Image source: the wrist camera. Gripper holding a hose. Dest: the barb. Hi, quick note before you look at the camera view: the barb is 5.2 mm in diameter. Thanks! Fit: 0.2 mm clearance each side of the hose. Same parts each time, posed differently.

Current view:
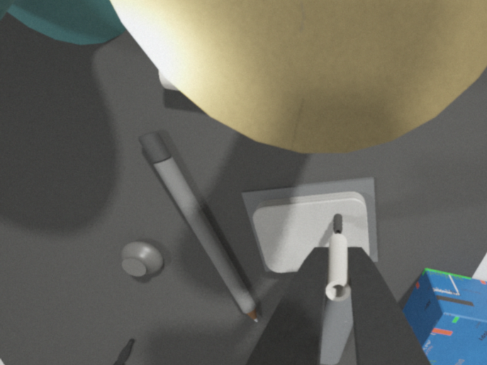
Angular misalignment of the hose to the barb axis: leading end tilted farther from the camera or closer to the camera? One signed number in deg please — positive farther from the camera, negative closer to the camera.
9
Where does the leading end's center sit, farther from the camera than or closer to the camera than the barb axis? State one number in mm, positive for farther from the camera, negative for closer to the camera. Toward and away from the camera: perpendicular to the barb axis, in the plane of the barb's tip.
1

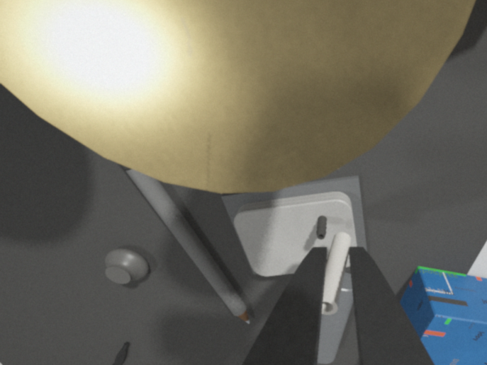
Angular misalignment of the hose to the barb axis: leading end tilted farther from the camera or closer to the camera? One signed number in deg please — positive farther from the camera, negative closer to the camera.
-1
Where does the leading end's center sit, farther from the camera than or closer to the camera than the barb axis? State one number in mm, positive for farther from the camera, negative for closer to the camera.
1

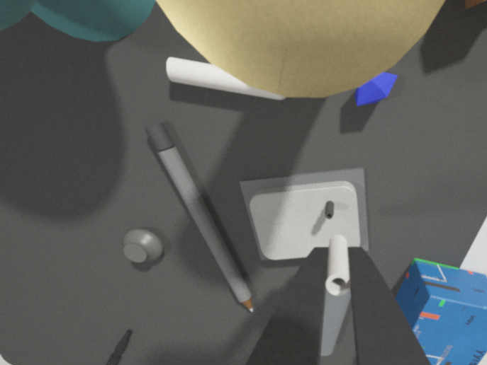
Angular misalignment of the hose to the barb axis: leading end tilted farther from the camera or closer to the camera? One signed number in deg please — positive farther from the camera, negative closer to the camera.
10
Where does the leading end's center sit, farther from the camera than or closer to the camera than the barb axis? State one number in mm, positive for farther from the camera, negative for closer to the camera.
5

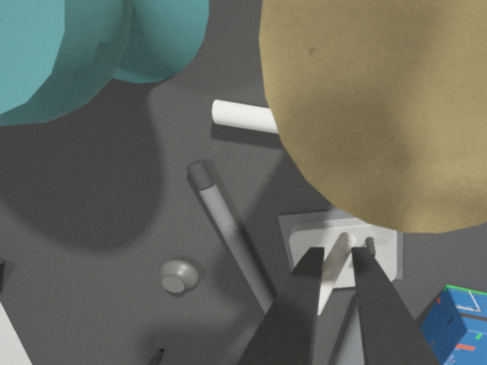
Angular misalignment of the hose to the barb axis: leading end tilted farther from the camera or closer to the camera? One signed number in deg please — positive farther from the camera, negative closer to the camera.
-5
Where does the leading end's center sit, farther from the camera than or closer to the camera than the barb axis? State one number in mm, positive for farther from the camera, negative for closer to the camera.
-20

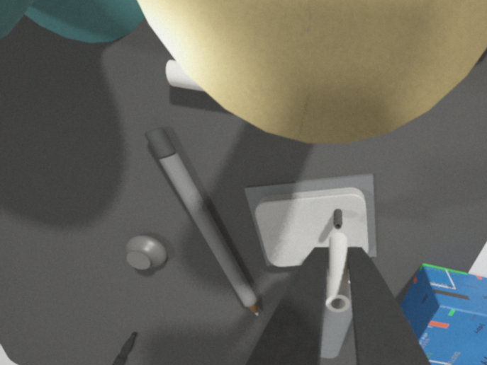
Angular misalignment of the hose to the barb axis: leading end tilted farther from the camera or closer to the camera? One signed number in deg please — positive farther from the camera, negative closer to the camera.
0
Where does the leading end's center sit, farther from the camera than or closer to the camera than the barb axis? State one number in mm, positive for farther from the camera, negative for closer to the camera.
0

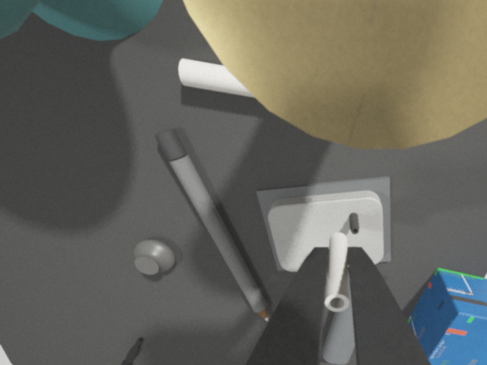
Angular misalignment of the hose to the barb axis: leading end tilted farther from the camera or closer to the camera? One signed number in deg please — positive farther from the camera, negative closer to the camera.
1
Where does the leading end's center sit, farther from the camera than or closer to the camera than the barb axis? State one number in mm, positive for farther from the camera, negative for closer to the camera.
0
